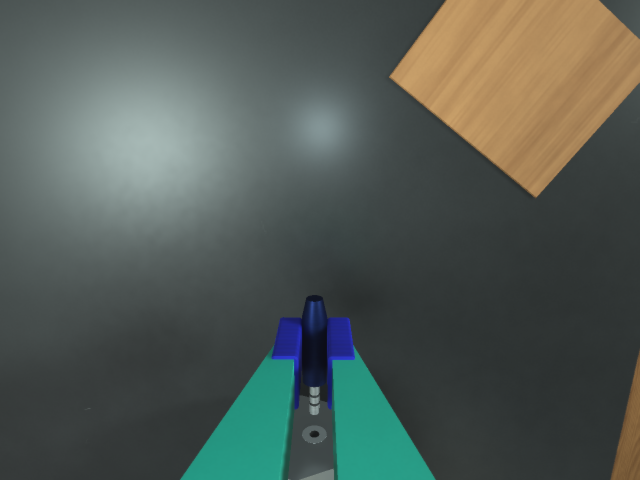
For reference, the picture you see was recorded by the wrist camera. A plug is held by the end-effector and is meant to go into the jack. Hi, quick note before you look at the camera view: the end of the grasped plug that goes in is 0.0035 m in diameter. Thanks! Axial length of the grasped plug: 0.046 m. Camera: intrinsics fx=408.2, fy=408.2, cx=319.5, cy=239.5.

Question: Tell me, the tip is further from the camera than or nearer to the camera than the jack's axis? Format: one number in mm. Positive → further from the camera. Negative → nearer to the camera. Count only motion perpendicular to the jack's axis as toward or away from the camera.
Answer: -3.9
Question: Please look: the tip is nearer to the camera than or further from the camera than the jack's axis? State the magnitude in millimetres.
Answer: nearer, 3.9 mm
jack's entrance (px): (314,434)
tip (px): (314,413)
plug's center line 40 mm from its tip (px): (314,313)
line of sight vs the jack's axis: 49°
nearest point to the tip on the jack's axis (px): (314,406)
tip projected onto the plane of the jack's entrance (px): (314,441)
